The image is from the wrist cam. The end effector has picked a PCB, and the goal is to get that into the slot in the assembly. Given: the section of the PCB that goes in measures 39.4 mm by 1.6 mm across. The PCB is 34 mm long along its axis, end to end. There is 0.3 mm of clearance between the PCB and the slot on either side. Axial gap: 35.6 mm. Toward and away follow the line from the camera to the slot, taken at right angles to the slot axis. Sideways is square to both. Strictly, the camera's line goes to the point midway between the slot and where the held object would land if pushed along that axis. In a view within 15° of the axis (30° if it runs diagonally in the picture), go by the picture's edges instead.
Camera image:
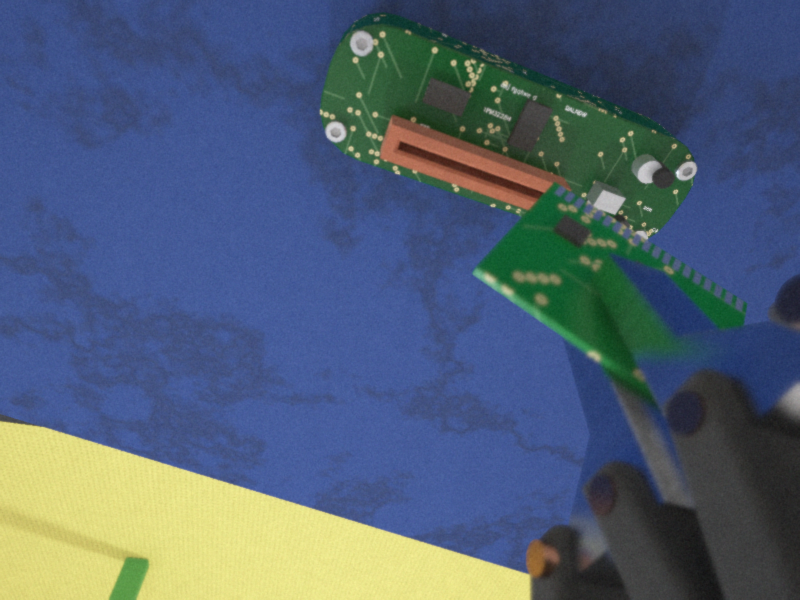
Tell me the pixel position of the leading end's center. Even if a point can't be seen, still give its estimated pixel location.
[644, 242]

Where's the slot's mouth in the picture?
[477, 174]

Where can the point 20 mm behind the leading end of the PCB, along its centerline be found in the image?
[617, 298]

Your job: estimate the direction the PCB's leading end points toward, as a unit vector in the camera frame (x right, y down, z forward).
[0.53, -0.51, 0.68]

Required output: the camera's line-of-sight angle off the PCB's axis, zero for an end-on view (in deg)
28

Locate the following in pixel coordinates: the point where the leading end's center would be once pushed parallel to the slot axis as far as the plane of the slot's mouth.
[588, 166]

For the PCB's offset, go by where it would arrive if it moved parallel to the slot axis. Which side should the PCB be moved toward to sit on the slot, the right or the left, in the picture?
left

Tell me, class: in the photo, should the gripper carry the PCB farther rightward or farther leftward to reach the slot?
It should carry it farther leftward.

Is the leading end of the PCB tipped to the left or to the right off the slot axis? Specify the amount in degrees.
27 degrees right
